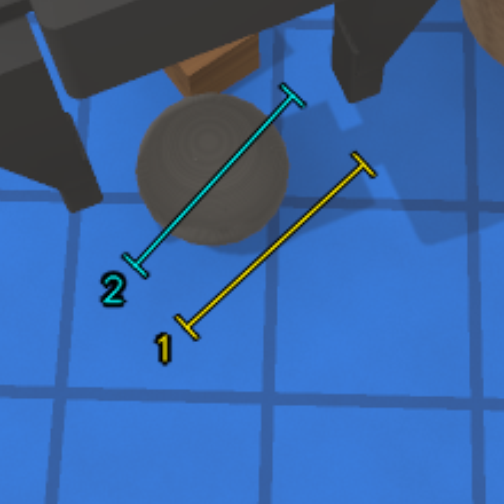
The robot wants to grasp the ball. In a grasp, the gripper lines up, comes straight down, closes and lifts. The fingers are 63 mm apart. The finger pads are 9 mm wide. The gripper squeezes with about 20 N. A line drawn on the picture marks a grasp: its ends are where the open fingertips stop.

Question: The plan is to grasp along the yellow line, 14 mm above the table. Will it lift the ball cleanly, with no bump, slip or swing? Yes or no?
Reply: No
